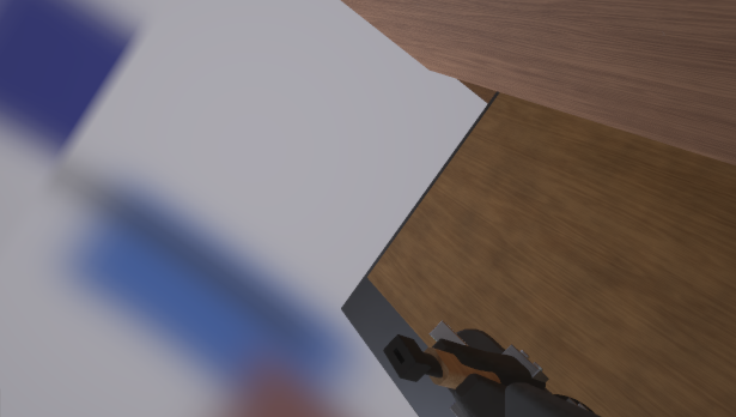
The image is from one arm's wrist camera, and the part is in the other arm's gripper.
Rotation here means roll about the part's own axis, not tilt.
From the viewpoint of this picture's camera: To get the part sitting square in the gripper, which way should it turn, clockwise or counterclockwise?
Counterclockwise
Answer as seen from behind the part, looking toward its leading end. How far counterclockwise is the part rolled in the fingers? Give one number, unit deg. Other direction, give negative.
+7
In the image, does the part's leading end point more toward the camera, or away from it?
Toward
